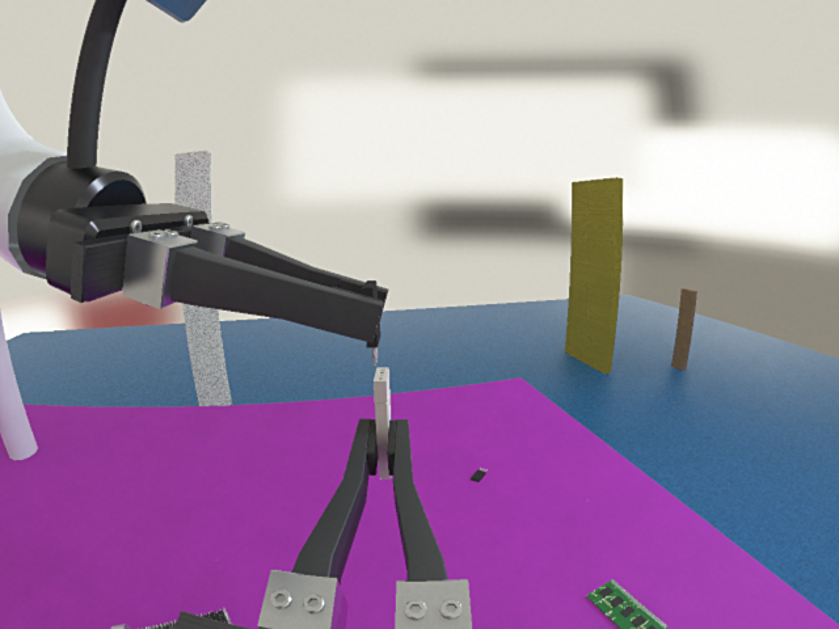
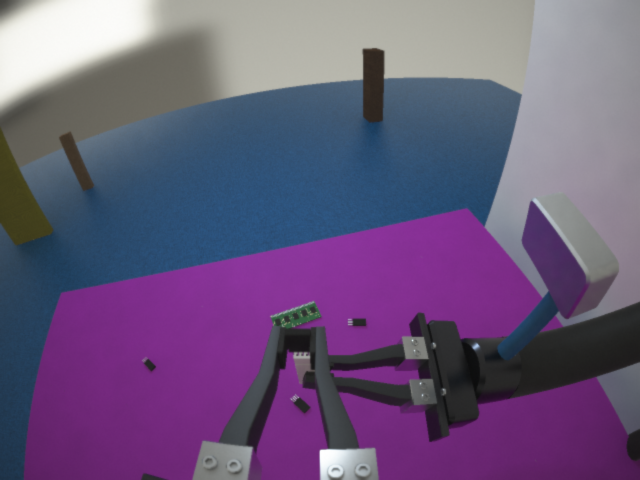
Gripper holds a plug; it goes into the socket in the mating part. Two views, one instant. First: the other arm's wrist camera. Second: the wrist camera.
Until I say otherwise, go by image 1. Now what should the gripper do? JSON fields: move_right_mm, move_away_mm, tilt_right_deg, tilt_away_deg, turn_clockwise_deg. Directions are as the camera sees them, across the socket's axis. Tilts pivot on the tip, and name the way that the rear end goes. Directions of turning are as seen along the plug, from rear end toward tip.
{"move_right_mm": 1.7, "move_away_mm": -1.8, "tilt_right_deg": 3, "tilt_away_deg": 1, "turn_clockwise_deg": 0}
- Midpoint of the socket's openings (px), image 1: (381, 374)
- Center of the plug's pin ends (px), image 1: (375, 360)
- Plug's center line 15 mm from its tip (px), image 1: (372, 318)
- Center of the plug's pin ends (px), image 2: (301, 354)
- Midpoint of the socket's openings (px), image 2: (304, 354)
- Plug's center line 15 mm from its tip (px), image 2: (299, 342)
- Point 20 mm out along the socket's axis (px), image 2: (302, 337)
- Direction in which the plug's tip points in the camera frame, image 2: [0.01, 0.72, 0.69]
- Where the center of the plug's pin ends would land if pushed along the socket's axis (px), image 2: (301, 357)
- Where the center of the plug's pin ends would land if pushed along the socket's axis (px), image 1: (376, 372)

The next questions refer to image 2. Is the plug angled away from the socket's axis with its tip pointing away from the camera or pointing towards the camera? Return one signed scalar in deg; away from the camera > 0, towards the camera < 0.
3

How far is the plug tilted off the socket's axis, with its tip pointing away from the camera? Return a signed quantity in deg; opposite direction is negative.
3
